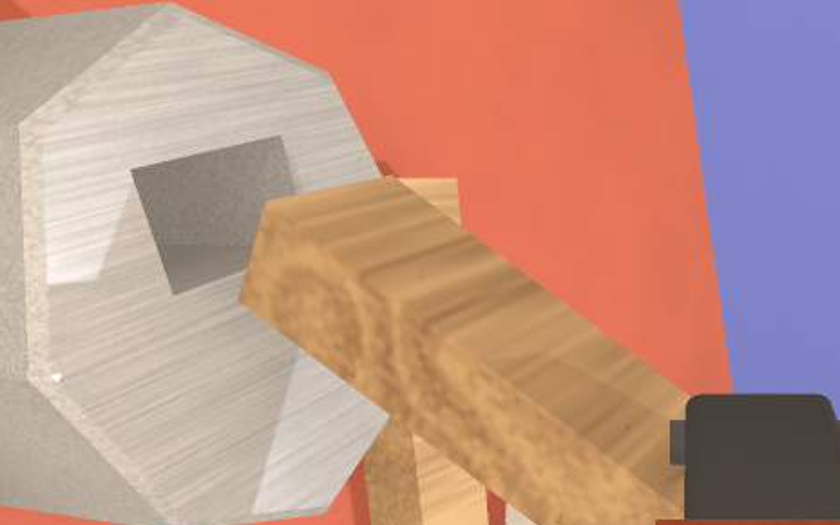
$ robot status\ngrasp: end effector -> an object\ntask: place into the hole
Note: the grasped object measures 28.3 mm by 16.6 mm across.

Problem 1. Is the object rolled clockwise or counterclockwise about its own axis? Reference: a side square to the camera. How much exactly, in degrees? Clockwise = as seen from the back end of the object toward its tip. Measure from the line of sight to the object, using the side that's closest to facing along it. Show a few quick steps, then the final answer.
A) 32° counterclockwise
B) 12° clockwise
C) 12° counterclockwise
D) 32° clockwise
Across its tip, its midline runs from (303, 279) to (334, 186)
Square to the camera, that would run from (286, 278) to (350, 190)
So it's rolled about 32° counterclockwise
Final answer: A

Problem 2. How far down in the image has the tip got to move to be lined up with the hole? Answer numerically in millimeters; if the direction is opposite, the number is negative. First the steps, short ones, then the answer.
Tip at (318, 234), hole at (229, 211)
Gap along the axis ≈ 10.2 mm
Pushed straight in, it lands at (266, 234)
Its miss has a component of 23.5 px down in the image
Scale that way ≈ 6.98 px/mm
Offset = 23.5 / 6.98 = 3.4 mm
Final answer: -3.4

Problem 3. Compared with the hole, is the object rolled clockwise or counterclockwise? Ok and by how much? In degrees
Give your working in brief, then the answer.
Across its tip, its midline runs from (303, 279) to (334, 186)
Matched to the hole, that would run from (306, 278) to (331, 187)
So it's rolled about 4° clockwise
Final answer: clockwise, 4°

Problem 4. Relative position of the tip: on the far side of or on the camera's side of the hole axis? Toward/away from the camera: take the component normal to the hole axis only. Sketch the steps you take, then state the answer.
Tip at (318, 234), hole at (229, 211)
Gap along the axis ≈ 10.2 mm
Pushed straight in, it lands at (266, 234)
Its miss has a component of 33.7 px away from the camera
Scale that way ≈ 5.09 px/mm
Offset = 33.7 / 5.09 = 6.6 mm
Final answer: far side

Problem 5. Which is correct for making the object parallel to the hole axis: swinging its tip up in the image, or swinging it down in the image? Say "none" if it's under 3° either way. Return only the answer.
down

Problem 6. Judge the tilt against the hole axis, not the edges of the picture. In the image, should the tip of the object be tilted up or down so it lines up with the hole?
down

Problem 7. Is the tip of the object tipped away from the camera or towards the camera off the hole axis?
towards

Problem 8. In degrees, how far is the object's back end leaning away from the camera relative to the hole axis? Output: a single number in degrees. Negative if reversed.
8
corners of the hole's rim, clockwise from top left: (129, 169), (281, 134), (310, 245), (173, 296)
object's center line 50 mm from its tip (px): (581, 431)
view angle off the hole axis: 44°
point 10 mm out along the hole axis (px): (282, 210)
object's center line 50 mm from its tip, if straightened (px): (613, 235)
